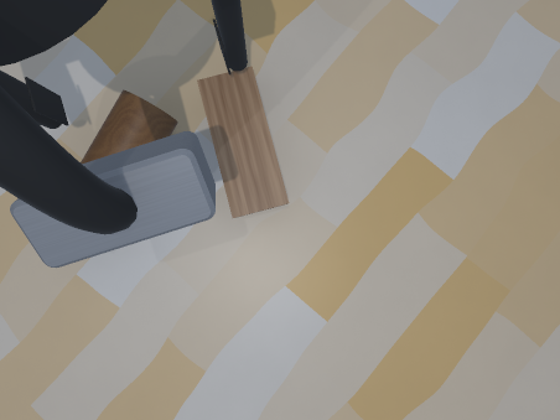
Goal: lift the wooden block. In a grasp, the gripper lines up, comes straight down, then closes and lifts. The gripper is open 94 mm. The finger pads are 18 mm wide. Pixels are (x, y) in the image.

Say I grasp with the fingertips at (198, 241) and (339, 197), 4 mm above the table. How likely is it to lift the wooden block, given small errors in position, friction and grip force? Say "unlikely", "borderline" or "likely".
borderline
